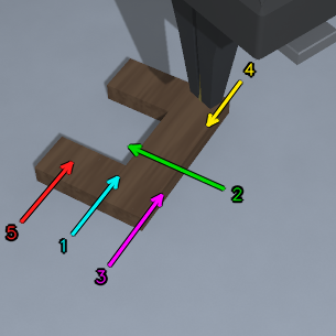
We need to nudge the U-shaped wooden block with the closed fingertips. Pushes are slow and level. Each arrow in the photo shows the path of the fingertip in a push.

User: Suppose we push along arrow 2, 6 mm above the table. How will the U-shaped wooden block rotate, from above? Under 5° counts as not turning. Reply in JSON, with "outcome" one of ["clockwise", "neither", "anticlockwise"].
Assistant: {"outcome": "clockwise"}
